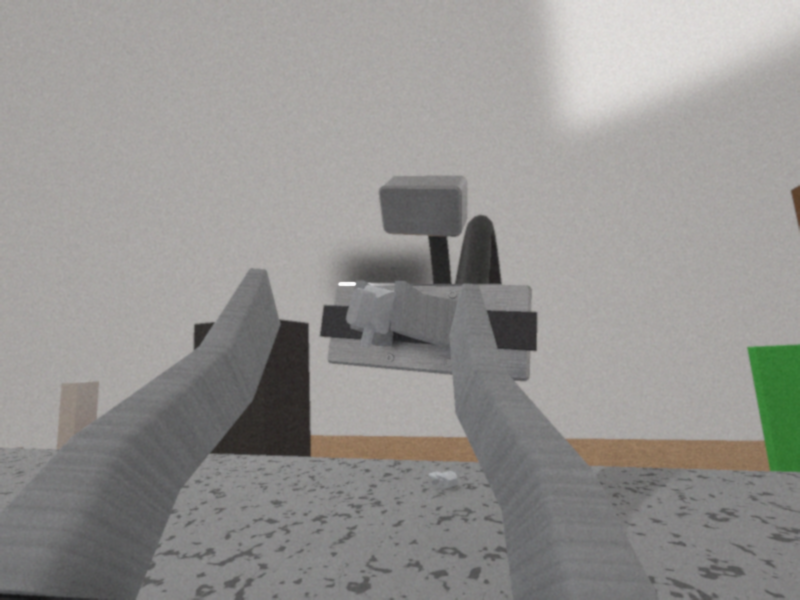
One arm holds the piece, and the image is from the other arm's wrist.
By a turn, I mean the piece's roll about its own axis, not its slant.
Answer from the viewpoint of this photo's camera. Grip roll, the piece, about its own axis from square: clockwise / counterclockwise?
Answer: clockwise
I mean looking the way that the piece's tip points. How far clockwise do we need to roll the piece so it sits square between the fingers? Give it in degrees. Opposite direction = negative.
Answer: +13
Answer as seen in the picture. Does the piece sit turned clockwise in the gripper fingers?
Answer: yes
